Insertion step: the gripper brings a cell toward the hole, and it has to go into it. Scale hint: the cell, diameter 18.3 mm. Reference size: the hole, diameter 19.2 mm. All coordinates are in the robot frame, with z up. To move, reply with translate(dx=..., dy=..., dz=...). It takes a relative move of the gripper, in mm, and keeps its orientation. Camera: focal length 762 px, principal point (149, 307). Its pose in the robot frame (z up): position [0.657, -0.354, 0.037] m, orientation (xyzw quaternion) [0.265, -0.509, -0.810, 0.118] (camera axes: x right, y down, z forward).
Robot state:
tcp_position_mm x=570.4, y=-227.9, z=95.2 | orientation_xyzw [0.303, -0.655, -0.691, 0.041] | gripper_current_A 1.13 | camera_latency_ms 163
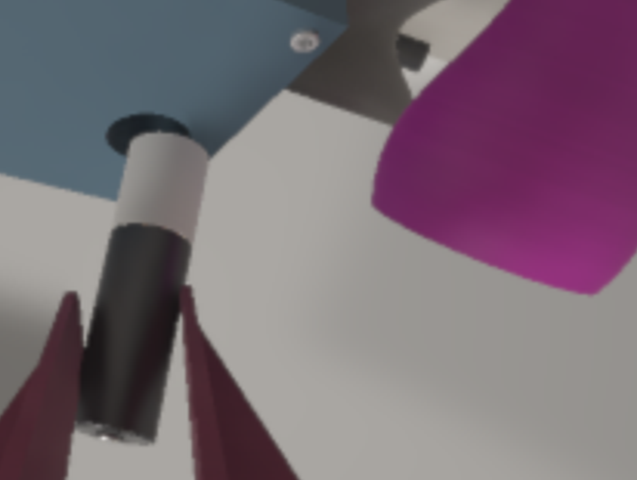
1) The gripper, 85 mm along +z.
translate(dx=0.0, dy=0.0, dz=85.0)

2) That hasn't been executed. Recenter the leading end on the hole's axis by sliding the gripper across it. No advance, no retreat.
translate(dx=5.3, dy=1.1, dz=0.0)
